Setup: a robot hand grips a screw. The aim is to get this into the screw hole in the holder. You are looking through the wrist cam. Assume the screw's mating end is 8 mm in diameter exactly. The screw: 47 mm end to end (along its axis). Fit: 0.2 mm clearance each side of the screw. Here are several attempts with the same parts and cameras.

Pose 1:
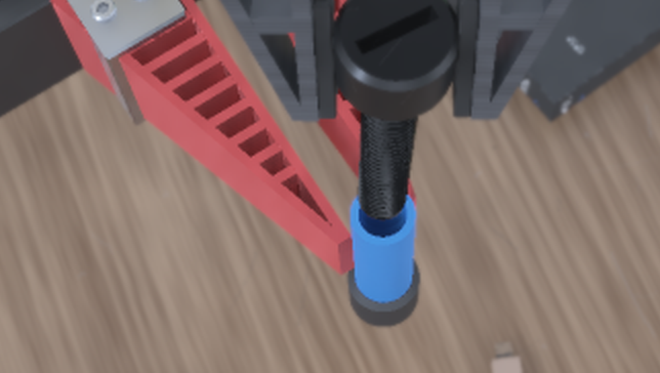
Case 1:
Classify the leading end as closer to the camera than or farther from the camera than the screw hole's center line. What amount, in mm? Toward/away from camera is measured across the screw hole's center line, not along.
2.2 mm closer

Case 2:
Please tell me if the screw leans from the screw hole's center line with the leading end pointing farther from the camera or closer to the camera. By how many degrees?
0 degrees

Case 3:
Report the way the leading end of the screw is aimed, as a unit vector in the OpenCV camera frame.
[0.02, 0.22, 0.98]

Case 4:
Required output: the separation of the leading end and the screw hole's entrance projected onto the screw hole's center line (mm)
11.2

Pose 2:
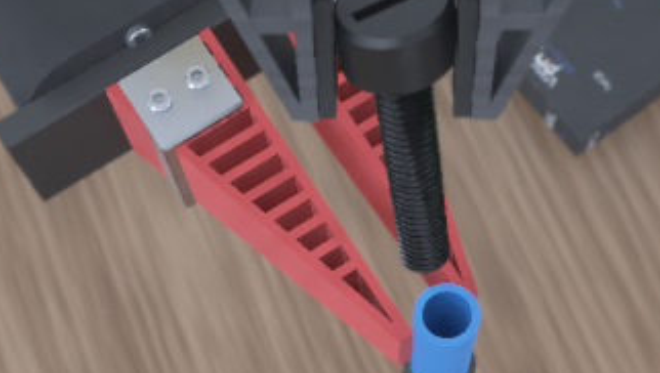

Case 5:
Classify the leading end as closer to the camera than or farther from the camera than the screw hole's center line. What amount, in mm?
4.3 mm farther

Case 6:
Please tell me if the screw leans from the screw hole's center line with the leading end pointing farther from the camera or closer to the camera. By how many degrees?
18 degrees closer

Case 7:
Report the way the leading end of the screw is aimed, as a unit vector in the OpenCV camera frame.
[0.17, 0.52, 0.84]

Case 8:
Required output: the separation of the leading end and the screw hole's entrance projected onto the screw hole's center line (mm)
14.5
